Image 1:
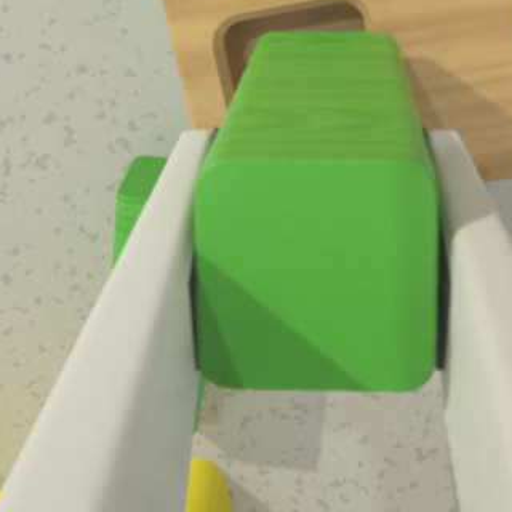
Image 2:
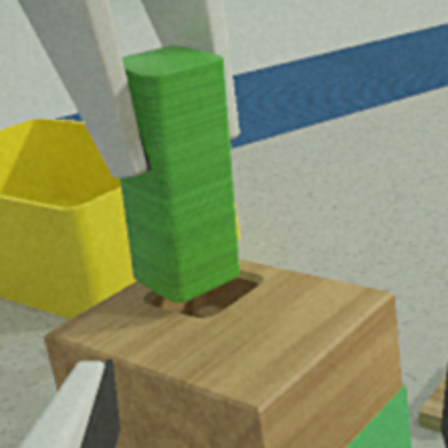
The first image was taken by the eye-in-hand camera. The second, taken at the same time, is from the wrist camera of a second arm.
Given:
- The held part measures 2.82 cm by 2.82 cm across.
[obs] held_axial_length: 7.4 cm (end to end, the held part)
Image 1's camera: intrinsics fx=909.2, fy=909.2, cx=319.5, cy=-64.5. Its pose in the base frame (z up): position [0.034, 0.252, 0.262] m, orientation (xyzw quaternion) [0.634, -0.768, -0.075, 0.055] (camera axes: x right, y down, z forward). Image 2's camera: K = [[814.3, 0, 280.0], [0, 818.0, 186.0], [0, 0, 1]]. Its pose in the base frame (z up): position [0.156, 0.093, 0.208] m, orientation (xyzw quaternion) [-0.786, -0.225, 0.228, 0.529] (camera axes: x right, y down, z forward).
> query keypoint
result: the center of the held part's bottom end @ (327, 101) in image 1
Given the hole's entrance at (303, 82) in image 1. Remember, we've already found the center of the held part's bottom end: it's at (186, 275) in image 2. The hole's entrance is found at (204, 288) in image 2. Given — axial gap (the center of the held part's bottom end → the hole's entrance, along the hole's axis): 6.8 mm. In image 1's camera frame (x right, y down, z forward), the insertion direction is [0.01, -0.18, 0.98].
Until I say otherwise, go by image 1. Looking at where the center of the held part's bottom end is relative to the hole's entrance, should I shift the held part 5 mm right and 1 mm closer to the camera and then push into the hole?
Not yet. That move goes the wrong way. Tilt the held part's back end 5° farther from the camera, pivoting on its tip. Twist it 11° counterclockwise, as seen from its back end. Shift the held part 5 mm left and 1 mm closer to the camera. Then slide it straight in.
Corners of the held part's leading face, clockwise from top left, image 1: (258, 32), (397, 33), (396, 169), (258, 167)
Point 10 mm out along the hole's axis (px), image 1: (301, 100)
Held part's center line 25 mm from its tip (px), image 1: (324, 142)
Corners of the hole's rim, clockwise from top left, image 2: (143, 299), (201, 264), (263, 278), (207, 317)
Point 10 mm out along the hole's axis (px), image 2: (199, 262)
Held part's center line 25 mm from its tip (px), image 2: (179, 207)
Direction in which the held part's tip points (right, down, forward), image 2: [0.05, 0.92, 0.39]
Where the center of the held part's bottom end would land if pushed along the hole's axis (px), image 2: (189, 293)
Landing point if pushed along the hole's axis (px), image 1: (327, 89)
